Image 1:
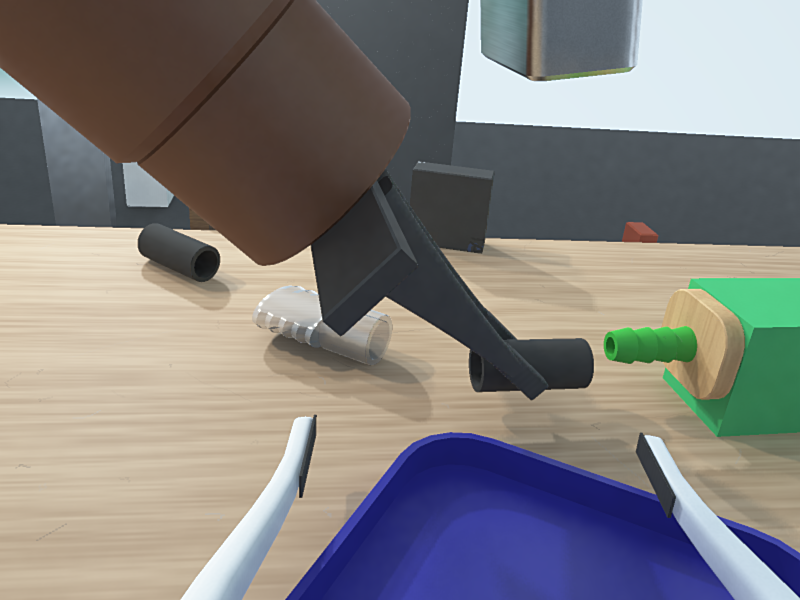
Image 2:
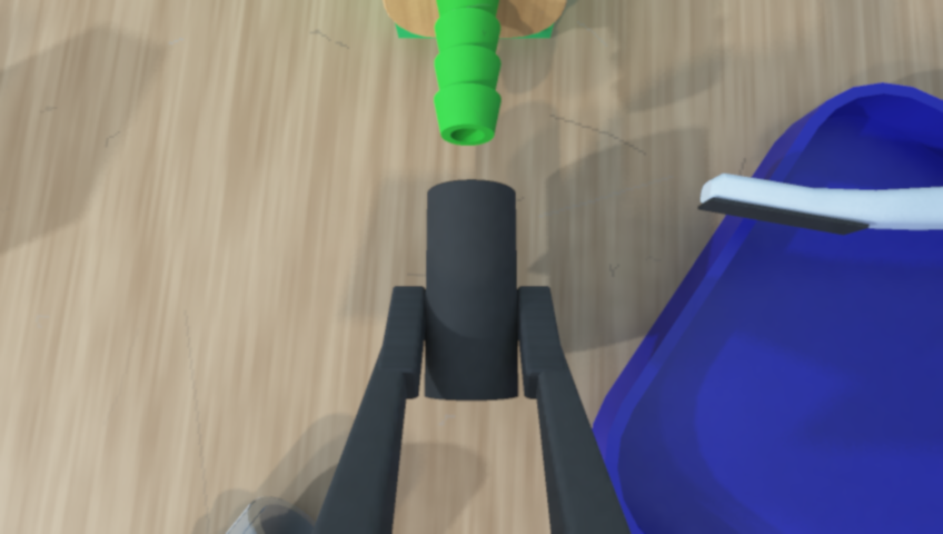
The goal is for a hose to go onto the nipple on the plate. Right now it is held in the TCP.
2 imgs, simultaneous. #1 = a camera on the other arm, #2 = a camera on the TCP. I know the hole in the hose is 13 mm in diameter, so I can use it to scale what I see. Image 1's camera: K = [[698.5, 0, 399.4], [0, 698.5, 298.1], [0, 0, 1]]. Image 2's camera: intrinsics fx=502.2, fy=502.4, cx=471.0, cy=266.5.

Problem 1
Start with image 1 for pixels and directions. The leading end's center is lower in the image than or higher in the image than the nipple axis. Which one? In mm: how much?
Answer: lower, 5.6 mm
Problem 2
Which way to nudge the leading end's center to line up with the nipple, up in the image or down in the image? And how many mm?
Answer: up, 5.6 mm
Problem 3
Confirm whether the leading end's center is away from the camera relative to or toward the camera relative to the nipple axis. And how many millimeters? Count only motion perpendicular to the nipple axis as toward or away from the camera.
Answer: away, 2.6 mm
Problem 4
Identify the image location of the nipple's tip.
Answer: [610, 346]
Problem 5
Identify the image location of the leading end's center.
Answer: [583, 363]
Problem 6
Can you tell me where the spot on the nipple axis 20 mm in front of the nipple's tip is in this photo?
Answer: [555, 347]
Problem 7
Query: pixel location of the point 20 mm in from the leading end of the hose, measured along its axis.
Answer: [527, 364]
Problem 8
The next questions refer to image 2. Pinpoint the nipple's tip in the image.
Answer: [467, 135]
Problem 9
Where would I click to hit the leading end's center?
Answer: [471, 193]
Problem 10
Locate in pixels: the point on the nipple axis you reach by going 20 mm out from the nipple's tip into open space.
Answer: [467, 242]
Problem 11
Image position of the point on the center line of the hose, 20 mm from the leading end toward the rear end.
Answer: [471, 296]
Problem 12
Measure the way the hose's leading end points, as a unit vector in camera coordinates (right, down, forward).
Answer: [0.00, -0.99, 0.15]
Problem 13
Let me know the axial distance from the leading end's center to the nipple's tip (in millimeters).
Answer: 9.0 mm
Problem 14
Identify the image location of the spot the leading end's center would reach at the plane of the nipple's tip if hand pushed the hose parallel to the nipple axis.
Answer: [471, 148]
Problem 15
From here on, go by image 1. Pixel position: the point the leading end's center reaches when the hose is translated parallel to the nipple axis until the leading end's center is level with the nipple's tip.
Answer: [607, 362]
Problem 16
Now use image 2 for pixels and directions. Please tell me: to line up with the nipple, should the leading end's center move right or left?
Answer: left
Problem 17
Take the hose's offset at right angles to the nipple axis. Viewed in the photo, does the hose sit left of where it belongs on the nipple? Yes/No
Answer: No
